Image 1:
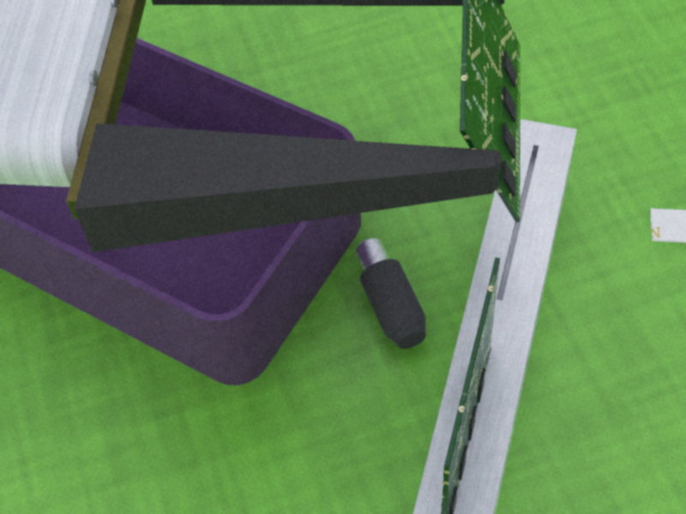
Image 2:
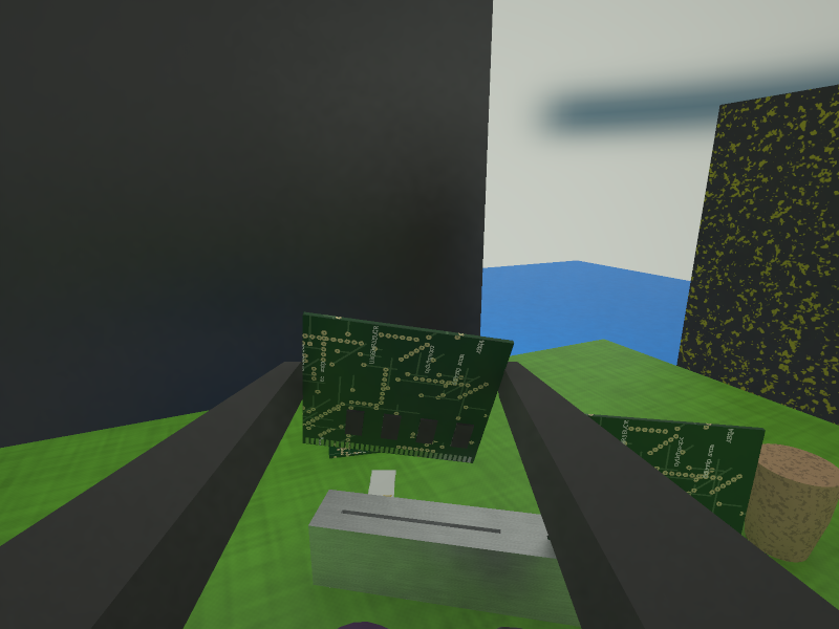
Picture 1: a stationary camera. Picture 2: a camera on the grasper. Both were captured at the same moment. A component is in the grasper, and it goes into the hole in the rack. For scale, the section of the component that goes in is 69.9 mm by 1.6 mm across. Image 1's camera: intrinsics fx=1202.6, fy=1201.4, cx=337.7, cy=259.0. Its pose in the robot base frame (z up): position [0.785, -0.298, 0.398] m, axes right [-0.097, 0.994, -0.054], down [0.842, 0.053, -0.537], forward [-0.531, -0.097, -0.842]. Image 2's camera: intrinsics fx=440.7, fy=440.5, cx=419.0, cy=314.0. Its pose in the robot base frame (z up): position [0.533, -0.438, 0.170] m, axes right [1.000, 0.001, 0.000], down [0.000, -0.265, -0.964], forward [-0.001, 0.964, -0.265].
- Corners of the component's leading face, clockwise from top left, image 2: [306, 440], [469, 460], [469, 463], [305, 443]
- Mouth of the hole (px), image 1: [518, 219]
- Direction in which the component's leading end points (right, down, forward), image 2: [-0.15, 0.82, 0.56]
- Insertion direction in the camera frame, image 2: [0.00, 0.96, 0.27]
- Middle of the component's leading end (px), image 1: [518, 131]
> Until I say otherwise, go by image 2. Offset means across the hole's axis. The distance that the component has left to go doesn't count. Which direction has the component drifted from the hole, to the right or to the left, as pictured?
It has drifted to the left.
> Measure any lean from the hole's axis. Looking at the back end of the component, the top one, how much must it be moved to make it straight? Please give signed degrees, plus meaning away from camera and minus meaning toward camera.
+19°
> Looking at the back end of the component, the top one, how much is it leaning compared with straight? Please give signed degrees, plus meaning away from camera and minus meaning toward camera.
-19°
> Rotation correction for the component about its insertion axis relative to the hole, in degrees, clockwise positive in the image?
+10
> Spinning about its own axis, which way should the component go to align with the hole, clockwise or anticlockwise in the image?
It should go clockwise.
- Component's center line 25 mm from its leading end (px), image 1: [498, 94]
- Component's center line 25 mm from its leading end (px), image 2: [396, 409]
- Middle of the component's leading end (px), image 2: [388, 452]
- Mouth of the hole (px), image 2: [418, 521]
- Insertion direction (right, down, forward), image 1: [0.05, 0.54, 0.84]
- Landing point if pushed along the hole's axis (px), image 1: [511, 192]
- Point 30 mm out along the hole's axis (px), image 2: [418, 461]
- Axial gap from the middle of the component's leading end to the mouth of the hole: 36 mm
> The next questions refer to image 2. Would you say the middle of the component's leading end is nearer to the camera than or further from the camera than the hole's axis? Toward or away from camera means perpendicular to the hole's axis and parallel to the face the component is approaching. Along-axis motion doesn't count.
Nearer
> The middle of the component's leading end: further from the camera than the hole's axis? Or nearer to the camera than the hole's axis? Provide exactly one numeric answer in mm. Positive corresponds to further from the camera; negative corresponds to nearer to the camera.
-2
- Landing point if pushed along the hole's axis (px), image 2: [390, 526]
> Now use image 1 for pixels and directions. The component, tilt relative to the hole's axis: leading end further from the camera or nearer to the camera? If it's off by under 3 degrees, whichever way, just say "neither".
Further
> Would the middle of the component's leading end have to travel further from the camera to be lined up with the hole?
No
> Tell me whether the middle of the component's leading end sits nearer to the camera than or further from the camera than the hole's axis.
Further
